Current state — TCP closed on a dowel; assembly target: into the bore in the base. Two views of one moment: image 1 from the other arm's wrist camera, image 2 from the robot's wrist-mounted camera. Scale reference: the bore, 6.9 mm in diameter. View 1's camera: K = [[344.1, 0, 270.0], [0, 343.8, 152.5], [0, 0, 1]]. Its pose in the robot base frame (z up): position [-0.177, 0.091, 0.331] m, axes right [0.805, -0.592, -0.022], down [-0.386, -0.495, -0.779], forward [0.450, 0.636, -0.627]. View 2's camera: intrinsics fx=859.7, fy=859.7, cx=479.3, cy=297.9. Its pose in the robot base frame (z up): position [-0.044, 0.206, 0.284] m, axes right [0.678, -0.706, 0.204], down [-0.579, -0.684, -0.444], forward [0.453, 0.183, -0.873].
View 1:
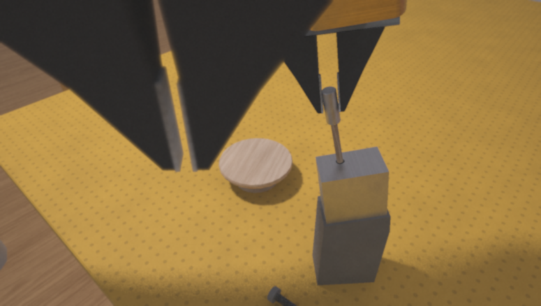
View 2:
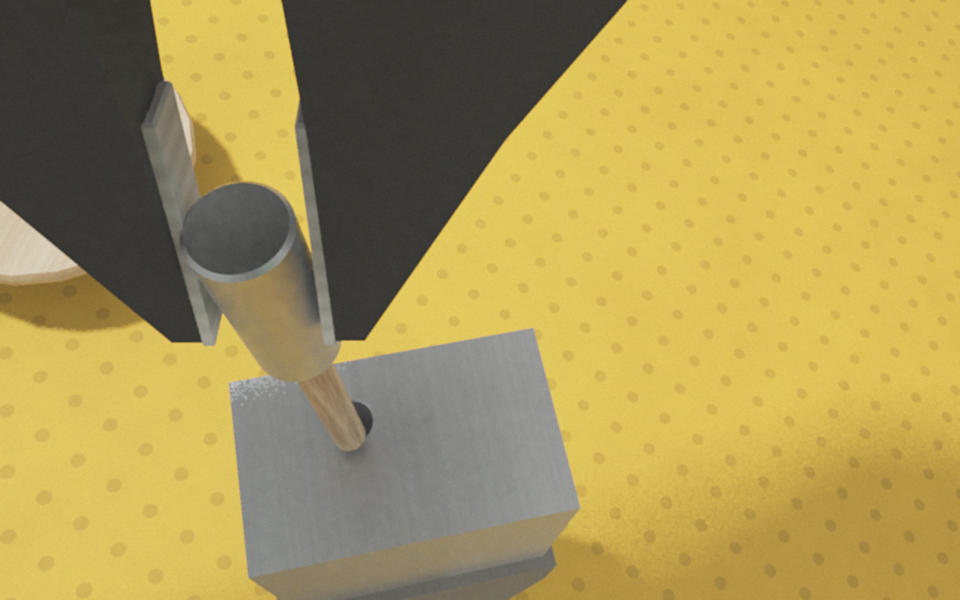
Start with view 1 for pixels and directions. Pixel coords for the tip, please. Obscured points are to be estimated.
[340, 161]

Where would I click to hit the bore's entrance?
[340, 161]

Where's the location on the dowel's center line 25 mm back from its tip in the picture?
[336, 137]

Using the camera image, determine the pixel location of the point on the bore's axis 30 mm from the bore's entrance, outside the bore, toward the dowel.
[338, 131]

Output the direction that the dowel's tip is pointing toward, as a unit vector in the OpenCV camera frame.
[0.24, 0.76, 0.60]

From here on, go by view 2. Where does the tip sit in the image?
[350, 436]

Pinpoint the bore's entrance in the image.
[352, 420]

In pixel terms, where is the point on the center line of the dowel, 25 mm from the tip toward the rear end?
[321, 383]

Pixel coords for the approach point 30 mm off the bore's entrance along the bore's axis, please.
[333, 353]

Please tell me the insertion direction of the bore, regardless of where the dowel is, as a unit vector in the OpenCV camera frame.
[-0.05, 0.42, 0.90]

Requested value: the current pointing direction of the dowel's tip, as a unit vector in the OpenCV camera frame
[0.01, 0.42, 0.91]

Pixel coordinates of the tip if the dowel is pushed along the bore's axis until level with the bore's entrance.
[351, 440]

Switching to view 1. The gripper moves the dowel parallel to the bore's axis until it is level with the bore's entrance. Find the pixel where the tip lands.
[340, 163]

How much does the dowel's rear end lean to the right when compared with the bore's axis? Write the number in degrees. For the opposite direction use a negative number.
-4

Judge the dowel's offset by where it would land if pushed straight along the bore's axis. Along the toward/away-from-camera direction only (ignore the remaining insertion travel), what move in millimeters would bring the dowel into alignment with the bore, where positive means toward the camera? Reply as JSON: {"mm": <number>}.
{"mm": -3.3}

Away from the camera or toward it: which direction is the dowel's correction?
Away from the camera.

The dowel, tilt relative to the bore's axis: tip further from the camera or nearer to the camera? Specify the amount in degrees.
0°
